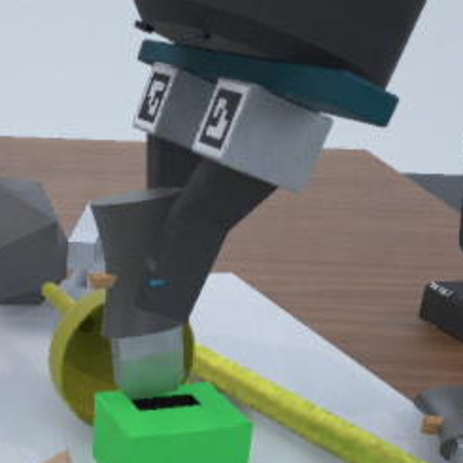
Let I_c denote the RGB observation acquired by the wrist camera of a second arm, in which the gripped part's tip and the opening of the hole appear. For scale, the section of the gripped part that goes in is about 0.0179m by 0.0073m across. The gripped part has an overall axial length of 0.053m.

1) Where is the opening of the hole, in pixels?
(165, 402)
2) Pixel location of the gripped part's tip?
(149, 391)
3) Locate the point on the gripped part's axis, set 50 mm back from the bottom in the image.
(138, 210)
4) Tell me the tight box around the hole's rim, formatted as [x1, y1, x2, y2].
[129, 393, 202, 411]
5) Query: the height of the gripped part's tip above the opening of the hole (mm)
2 mm
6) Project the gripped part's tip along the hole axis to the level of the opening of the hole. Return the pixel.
(149, 398)
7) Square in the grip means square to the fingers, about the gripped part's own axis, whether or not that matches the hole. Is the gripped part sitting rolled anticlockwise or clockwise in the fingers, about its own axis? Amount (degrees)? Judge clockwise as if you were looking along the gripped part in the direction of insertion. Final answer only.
0°
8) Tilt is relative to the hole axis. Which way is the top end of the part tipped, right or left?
It's tipped left.
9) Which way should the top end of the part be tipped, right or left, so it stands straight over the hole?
It should be tipped right.
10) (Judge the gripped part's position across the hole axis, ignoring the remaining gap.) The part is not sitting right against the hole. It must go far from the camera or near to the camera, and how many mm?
Near to the camera, by 2 mm.
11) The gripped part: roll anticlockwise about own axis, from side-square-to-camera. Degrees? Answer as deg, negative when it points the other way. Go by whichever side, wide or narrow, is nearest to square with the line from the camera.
19
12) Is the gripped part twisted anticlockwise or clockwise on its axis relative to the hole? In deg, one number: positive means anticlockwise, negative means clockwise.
0
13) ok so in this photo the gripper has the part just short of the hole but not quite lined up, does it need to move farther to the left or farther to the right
farther to the right
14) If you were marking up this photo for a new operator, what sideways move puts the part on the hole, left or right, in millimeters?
Right, 5 mm
